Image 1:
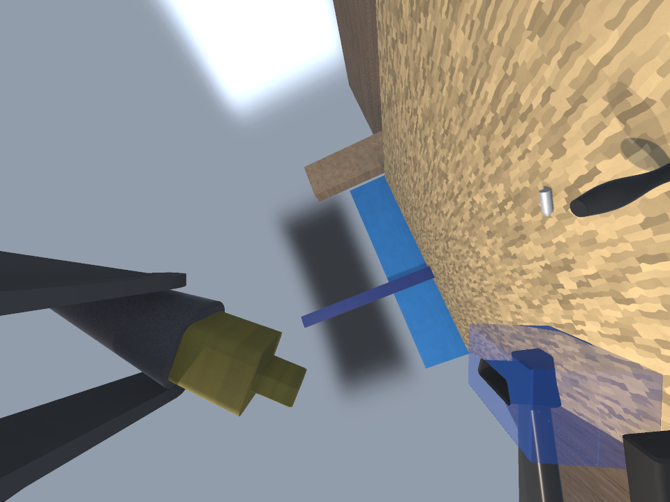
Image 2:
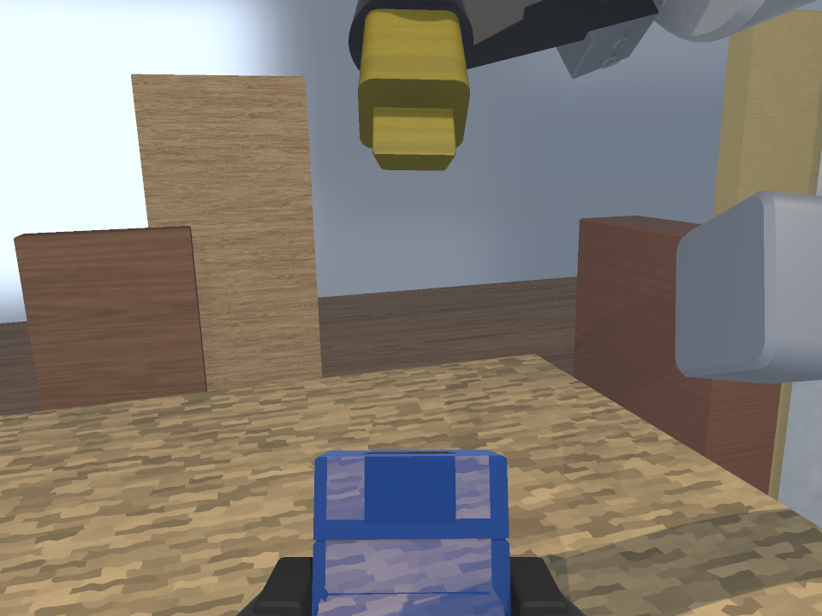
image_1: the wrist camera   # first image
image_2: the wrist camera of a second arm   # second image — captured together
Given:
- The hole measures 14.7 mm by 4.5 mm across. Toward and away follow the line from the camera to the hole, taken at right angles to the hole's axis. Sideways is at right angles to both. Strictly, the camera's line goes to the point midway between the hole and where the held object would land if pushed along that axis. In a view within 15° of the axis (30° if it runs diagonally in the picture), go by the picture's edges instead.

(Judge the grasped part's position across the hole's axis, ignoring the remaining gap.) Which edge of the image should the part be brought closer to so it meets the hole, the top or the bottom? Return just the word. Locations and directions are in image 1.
top
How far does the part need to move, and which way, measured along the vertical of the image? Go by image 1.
4 mm toward the top
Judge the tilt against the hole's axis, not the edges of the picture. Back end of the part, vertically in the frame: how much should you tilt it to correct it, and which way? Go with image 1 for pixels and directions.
17.8°, down
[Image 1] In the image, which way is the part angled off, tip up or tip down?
Tip down
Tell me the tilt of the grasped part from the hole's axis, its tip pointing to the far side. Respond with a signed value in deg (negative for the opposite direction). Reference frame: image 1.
+9.7
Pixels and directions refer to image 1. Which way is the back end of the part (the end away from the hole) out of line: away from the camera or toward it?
Toward it
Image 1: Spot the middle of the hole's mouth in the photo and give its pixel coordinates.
(492, 378)
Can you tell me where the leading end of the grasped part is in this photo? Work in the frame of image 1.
(300, 385)
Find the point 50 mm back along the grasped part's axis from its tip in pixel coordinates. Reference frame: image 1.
(135, 316)
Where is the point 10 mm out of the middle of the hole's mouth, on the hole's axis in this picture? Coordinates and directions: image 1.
(451, 376)
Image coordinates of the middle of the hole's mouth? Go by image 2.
(409, 452)
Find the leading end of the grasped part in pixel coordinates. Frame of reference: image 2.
(414, 162)
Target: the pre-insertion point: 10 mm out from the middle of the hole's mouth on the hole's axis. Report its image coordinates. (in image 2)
(409, 391)
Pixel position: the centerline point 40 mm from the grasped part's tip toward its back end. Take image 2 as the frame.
(410, 13)
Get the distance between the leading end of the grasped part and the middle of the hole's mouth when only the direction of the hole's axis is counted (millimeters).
49 mm
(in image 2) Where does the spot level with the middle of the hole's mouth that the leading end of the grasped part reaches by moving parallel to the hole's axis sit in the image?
(415, 454)
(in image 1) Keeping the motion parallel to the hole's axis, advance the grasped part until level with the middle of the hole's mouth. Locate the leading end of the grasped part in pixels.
(493, 394)
